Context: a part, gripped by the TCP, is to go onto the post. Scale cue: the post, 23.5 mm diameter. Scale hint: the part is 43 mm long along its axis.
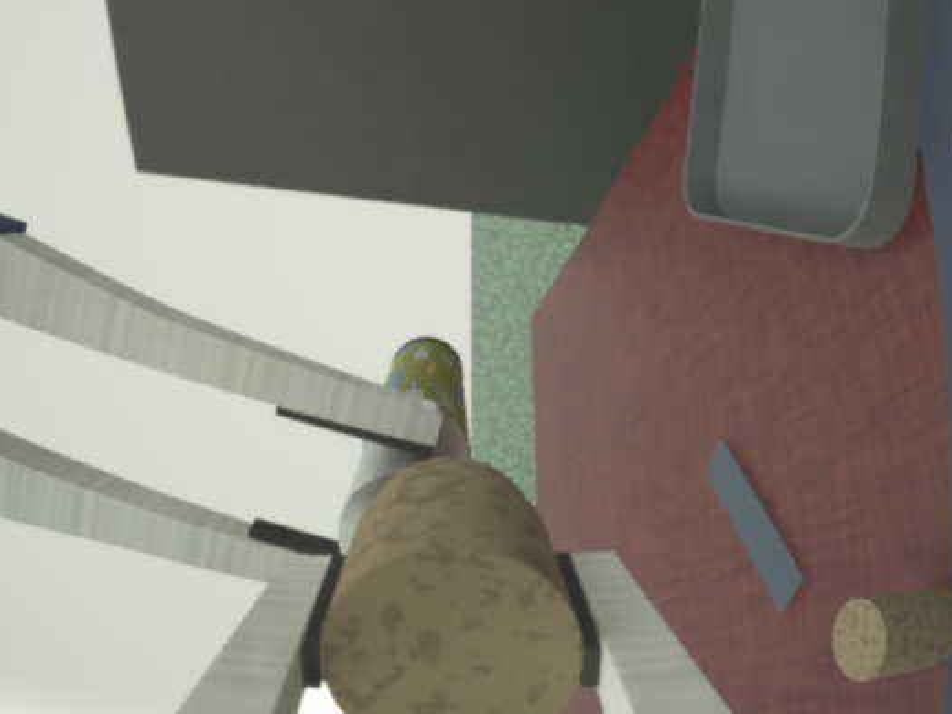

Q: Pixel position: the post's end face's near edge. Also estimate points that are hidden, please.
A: (409, 473)
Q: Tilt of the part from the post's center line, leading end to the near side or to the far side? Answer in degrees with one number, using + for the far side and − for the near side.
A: +1
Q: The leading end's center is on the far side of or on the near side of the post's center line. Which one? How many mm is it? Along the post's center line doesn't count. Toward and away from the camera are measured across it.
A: 1.9 mm to the near side
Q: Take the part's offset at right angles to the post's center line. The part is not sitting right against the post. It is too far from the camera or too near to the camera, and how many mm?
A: Too near to the camera, by 1.9 mm.
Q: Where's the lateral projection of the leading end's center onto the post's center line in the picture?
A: (404, 542)
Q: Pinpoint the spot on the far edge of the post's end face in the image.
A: (402, 595)
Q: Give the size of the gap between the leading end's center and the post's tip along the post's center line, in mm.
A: 2.5
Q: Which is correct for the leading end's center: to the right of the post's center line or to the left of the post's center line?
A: right
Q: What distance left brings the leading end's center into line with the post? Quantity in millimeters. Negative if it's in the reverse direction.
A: +7.6
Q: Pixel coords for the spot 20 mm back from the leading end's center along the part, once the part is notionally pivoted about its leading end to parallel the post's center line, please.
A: (451, 587)
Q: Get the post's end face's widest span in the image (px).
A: 137
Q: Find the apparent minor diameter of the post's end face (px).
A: 122
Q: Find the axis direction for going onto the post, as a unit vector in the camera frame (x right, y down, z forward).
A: [0.01, 0.01, 1.00]
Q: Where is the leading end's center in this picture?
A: (451, 534)
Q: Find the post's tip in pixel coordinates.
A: (405, 536)
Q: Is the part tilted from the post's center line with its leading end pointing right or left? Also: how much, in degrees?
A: 0 deg
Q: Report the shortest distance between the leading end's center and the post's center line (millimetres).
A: 7.9
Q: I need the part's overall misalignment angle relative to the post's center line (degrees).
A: 2
